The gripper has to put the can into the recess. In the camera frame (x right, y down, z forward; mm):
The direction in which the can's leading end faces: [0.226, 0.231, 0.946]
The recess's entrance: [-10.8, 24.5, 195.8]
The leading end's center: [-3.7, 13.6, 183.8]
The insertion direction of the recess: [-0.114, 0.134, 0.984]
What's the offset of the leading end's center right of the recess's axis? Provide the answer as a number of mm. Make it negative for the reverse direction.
5.5
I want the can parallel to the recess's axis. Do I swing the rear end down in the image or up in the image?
Down
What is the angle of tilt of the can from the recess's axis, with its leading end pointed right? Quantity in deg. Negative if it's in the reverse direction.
20
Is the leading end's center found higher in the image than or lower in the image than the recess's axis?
Higher
